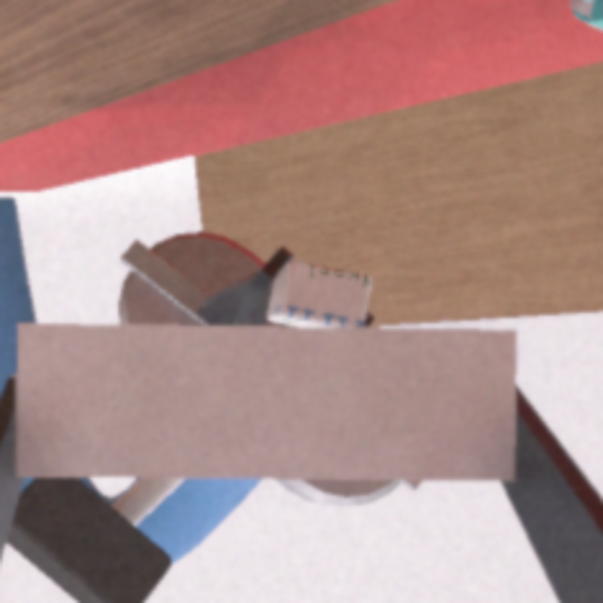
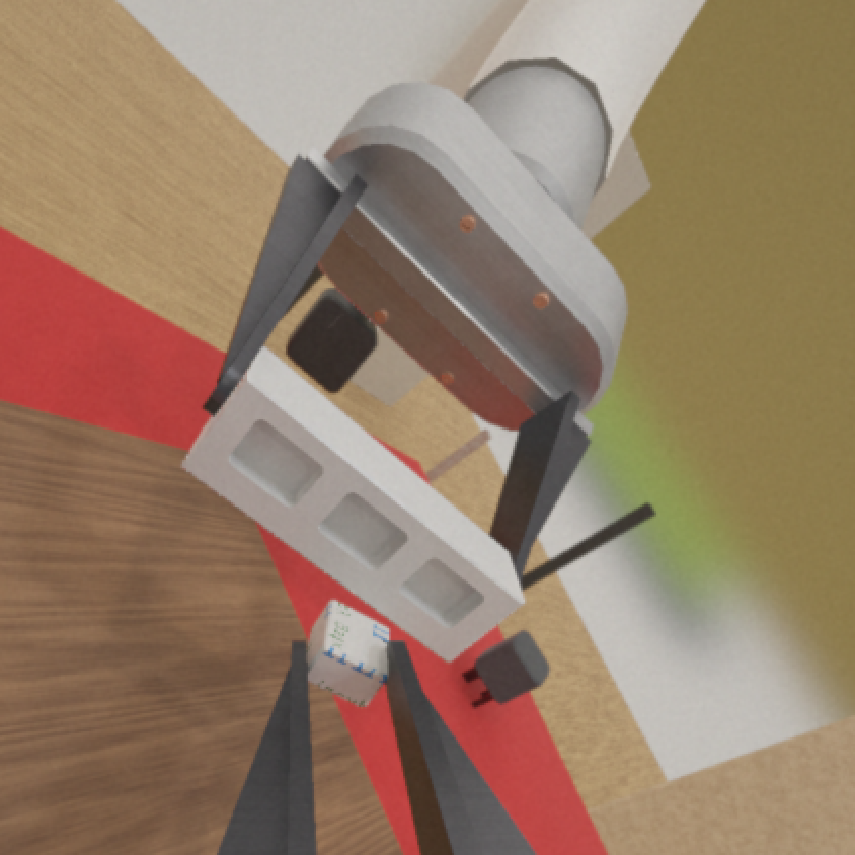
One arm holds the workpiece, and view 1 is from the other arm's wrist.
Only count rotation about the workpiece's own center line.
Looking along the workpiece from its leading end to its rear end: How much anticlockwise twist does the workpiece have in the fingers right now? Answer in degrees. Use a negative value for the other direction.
27.2
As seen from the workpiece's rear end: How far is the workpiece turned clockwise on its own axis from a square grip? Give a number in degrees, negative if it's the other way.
27.2
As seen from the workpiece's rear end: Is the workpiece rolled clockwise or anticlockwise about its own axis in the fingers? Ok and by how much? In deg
clockwise, 27.2 deg
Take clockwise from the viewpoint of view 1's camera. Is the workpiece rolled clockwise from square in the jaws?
no
